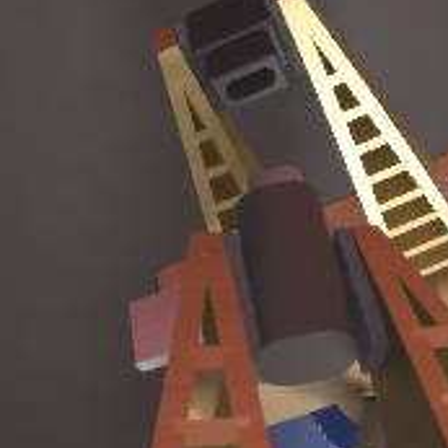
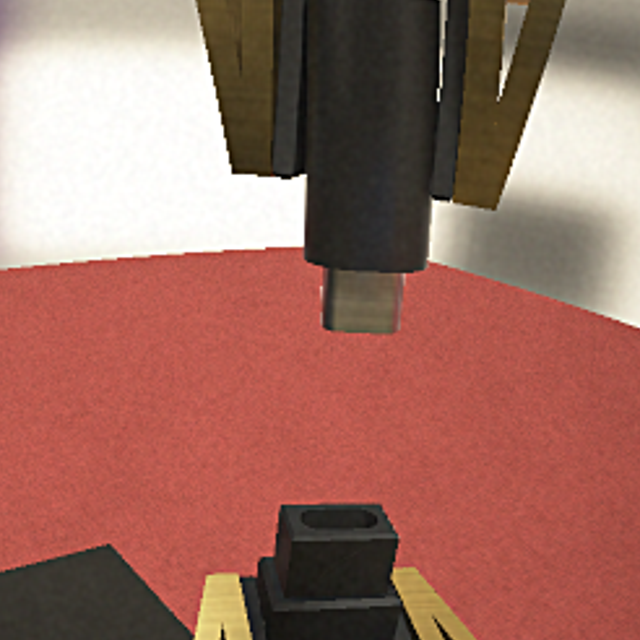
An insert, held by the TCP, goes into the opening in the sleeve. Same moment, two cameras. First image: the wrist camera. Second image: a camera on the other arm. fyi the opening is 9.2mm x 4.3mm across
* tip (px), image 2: (360, 328)
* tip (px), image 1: (271, 176)
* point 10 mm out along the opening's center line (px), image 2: (351, 438)
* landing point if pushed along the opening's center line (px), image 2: (333, 524)
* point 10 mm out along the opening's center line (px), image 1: (260, 118)
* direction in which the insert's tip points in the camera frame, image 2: [0.01, 0.91, 0.42]

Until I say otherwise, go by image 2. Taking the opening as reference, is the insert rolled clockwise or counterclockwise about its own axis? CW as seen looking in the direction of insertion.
clockwise

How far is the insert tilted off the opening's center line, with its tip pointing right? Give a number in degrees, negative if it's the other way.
2

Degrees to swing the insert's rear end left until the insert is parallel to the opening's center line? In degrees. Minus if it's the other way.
-2
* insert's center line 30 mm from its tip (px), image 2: (373, 18)
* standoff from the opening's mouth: 22.6 mm
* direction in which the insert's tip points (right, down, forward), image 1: [0.00, -0.54, 0.84]
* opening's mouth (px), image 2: (339, 518)

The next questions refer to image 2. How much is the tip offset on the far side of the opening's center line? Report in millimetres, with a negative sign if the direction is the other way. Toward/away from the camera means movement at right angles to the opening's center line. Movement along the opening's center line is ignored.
-1.4

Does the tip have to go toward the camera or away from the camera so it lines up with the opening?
away
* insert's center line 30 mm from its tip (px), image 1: (304, 346)

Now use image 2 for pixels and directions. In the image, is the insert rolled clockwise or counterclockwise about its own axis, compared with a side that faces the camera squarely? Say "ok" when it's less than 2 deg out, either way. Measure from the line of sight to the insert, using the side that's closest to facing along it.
counterclockwise

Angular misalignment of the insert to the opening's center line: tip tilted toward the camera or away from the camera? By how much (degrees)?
away, 2 deg

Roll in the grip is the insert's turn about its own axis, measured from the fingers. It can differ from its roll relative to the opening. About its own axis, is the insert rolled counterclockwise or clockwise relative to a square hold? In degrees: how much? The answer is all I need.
counterclockwise, 16 deg
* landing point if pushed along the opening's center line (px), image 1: (247, 91)
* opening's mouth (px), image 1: (250, 84)
